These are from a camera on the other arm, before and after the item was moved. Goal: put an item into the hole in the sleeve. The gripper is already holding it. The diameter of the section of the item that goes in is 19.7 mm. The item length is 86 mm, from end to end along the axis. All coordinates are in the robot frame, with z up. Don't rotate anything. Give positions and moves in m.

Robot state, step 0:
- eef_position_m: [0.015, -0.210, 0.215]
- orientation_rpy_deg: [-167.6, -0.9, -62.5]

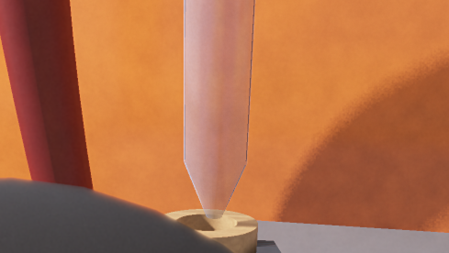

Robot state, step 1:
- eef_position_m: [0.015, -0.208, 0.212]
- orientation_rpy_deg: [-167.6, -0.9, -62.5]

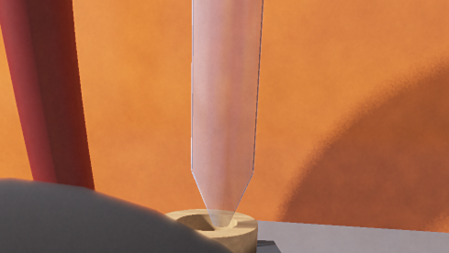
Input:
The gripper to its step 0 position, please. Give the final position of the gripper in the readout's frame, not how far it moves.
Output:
[0.015, -0.210, 0.215]
